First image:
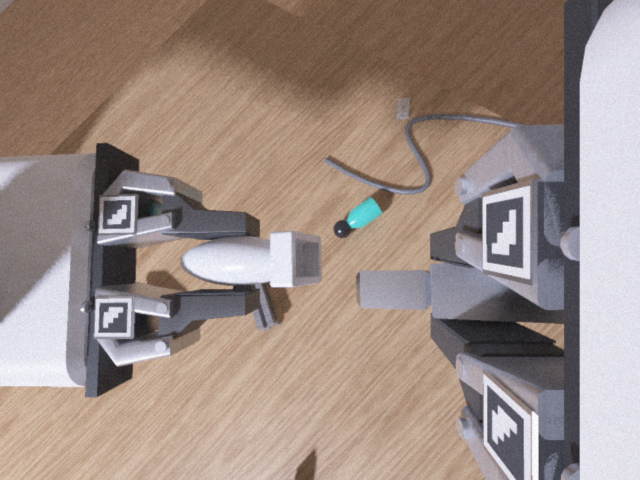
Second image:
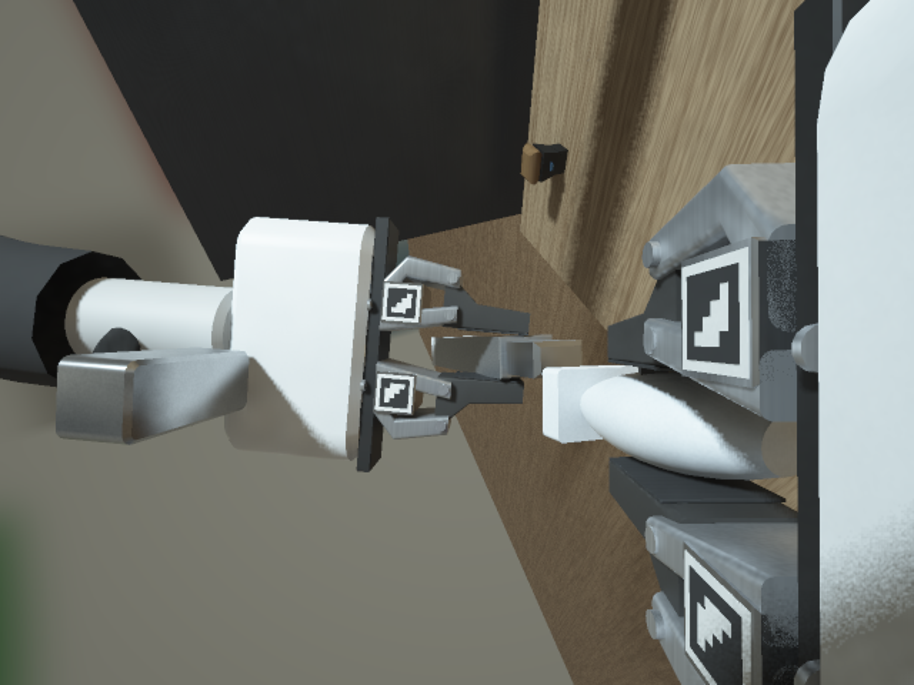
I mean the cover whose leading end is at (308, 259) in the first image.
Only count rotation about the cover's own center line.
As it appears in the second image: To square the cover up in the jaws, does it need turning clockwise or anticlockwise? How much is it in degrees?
0 degrees
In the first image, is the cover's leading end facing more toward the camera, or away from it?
toward
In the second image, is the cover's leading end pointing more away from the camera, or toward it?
away
